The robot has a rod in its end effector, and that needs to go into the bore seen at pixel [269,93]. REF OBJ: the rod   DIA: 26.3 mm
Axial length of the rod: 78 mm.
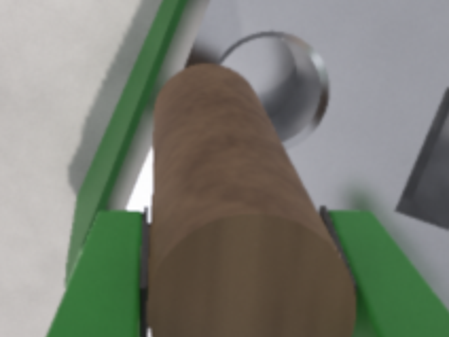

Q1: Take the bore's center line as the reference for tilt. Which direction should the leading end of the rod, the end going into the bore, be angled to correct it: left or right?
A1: left
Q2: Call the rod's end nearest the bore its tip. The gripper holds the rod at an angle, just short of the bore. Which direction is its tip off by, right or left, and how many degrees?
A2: Right, 7 degrees
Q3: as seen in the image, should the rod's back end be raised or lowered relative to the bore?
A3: it should be raised.
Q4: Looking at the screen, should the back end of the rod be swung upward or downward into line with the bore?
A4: upward
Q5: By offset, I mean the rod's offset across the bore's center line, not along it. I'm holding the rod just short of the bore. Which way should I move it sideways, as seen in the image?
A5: Right.
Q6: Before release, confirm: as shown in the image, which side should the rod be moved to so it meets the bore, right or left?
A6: Right
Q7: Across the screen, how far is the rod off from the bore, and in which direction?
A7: 19.8 mm to the left
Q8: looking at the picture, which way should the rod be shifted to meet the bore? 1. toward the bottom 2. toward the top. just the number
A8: 2
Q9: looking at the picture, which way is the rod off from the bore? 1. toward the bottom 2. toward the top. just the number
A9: 1
